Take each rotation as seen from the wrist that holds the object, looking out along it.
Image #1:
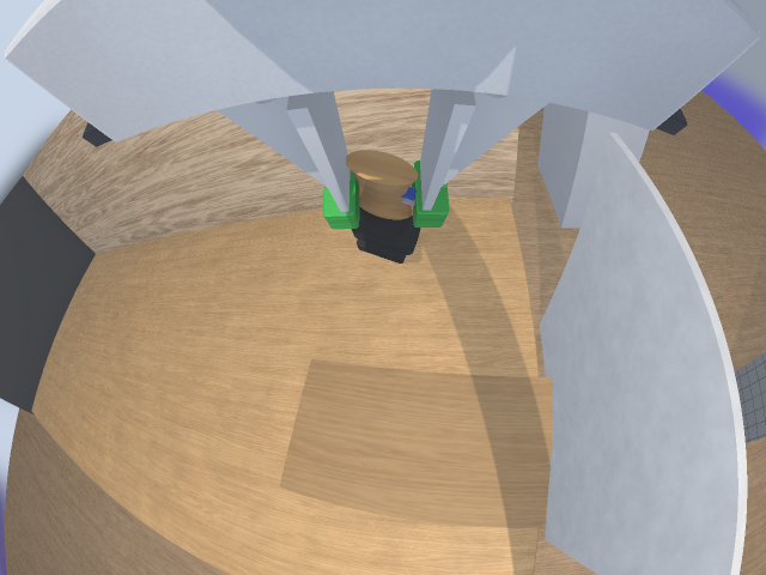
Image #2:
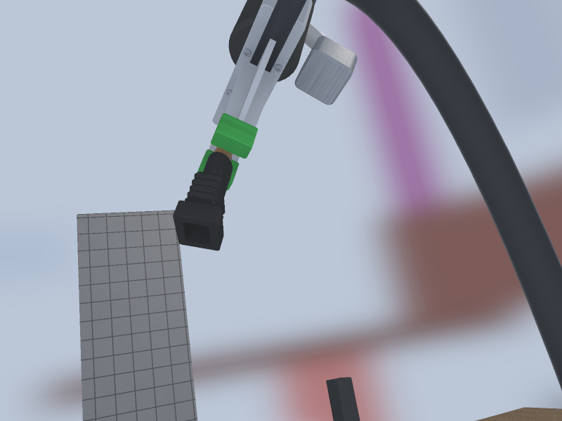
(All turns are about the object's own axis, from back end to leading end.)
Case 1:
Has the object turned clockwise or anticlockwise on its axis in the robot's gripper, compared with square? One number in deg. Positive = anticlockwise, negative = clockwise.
-20.1
